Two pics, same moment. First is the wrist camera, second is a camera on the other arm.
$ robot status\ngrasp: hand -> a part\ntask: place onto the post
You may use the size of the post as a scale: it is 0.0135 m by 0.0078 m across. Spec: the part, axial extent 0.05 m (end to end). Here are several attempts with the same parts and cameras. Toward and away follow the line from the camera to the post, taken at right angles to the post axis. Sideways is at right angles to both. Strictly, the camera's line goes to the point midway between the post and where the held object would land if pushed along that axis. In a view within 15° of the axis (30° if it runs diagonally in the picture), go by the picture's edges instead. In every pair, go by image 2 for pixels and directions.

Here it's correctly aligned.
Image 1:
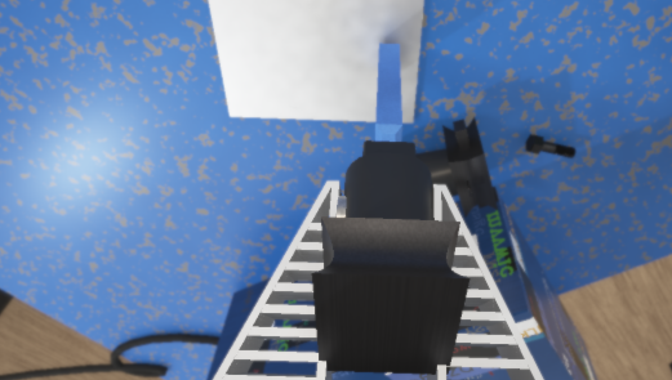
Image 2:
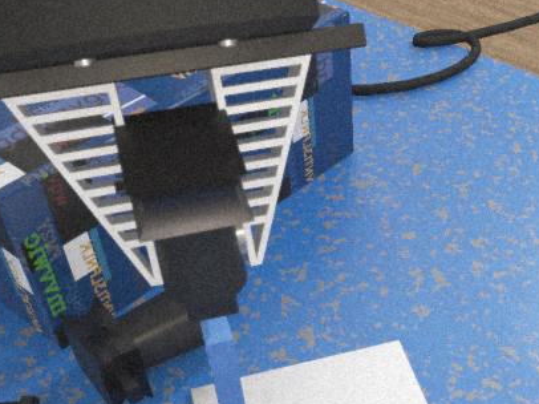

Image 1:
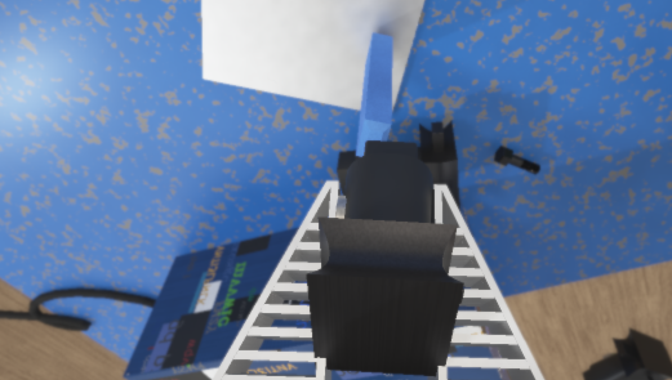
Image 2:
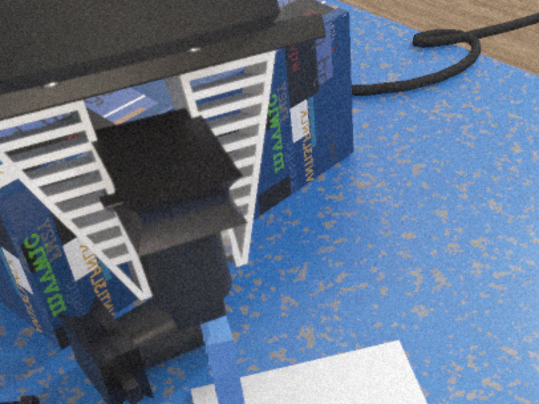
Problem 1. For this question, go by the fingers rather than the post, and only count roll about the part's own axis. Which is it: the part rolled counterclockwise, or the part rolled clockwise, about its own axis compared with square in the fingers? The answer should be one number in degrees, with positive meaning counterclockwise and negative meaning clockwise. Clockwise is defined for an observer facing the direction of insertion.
0

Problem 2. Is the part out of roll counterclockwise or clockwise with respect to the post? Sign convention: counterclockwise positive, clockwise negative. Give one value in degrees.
11

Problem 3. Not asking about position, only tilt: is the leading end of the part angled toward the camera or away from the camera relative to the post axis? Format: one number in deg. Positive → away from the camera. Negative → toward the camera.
2

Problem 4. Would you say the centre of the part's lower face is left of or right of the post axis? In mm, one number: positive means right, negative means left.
-5.0

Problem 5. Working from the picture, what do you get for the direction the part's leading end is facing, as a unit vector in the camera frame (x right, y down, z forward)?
[-0.07, 0.66, 0.75]

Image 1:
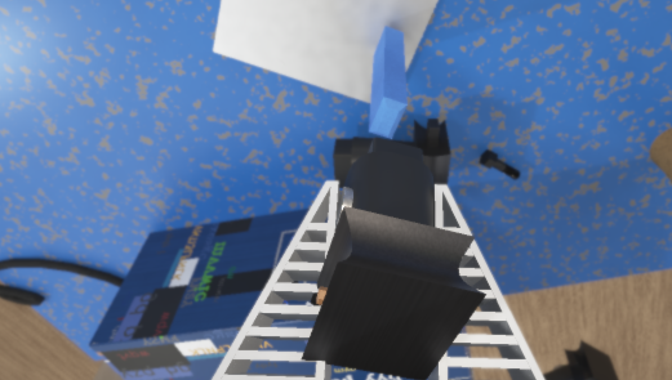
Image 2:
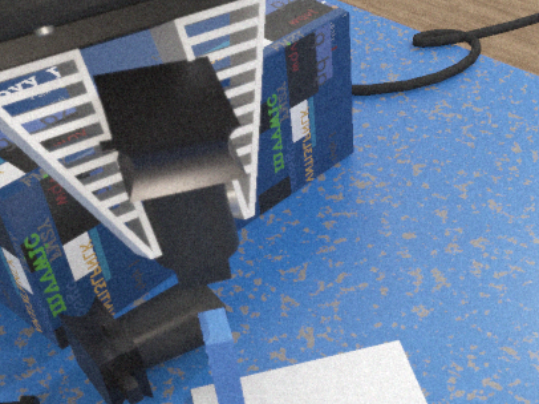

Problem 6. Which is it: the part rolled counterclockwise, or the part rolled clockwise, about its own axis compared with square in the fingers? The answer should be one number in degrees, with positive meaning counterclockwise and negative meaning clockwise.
-15

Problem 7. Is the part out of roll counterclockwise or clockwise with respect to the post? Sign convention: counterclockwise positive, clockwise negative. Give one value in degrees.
3

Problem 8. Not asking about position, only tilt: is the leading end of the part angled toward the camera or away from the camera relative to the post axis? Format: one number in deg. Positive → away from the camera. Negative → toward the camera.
0

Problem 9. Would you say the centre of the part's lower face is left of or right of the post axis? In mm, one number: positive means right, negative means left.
-0.8

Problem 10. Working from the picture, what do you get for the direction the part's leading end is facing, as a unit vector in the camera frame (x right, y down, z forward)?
[-0.04, 0.67, 0.74]

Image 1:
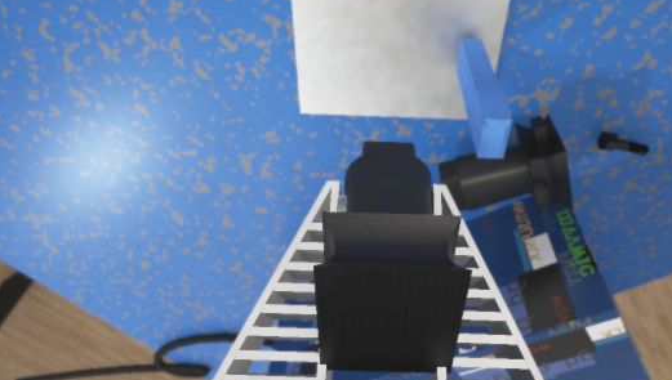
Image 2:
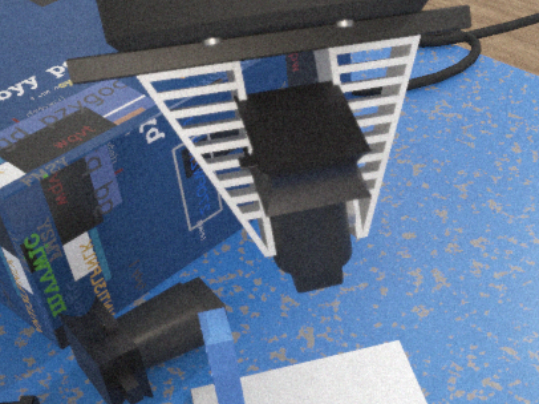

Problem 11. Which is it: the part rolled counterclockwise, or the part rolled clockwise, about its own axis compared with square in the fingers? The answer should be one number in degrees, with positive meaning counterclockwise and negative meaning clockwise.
0

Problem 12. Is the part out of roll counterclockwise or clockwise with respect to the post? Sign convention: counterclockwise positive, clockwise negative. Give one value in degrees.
0

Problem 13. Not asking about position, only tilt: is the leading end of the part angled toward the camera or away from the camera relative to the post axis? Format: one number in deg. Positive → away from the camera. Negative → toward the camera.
2

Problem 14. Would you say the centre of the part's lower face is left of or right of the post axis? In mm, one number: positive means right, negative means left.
30.0

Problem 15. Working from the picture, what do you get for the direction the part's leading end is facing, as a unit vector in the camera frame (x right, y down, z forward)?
[-0.04, 0.65, 0.76]

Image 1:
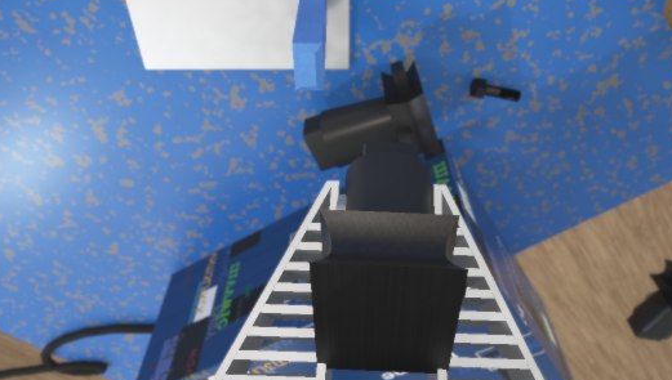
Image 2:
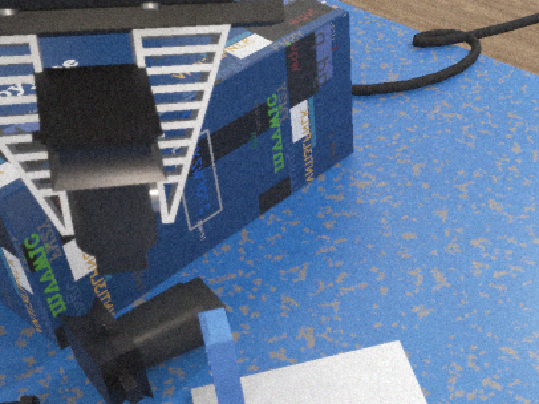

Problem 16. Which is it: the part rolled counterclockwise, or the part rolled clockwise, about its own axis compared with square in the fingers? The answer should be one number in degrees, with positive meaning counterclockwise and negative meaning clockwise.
0

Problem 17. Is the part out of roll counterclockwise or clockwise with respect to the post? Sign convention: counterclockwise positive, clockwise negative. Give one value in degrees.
0

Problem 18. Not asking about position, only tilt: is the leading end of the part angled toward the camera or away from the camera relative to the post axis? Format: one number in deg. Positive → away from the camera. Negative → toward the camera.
3

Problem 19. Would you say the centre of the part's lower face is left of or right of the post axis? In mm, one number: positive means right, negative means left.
-20.6

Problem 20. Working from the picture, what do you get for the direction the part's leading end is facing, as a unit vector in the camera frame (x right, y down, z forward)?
[-0.15, 0.66, 0.74]
